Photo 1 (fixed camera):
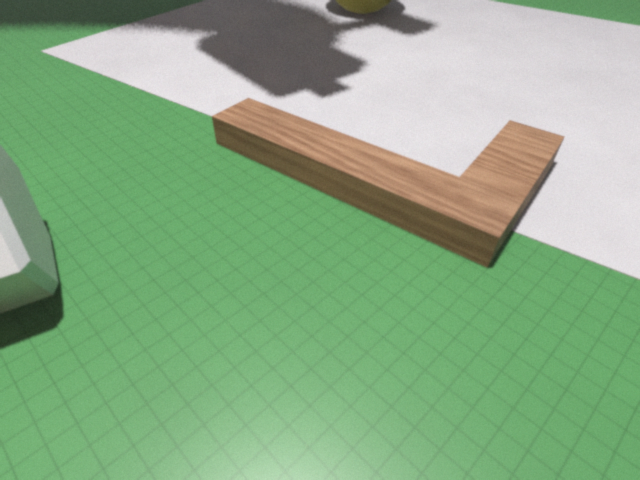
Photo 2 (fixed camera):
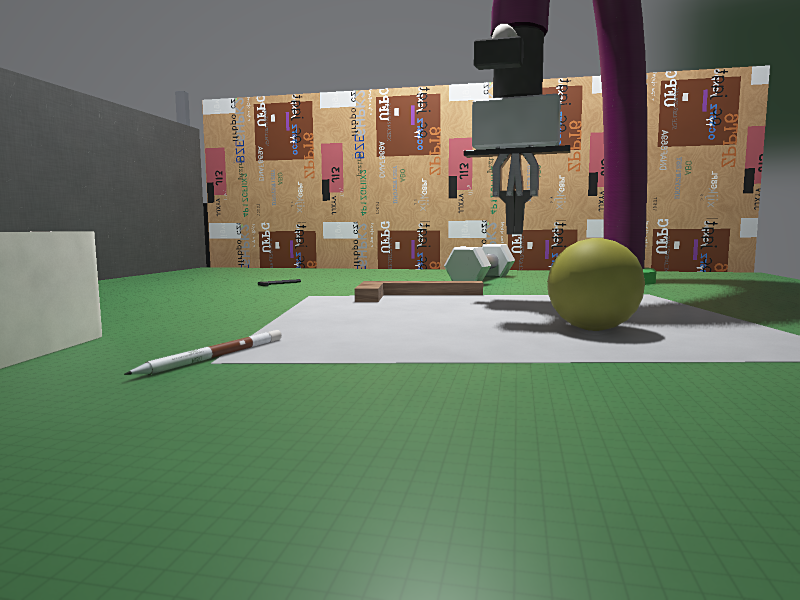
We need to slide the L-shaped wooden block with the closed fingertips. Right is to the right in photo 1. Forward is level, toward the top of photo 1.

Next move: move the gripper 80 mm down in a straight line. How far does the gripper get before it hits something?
About 75 mm
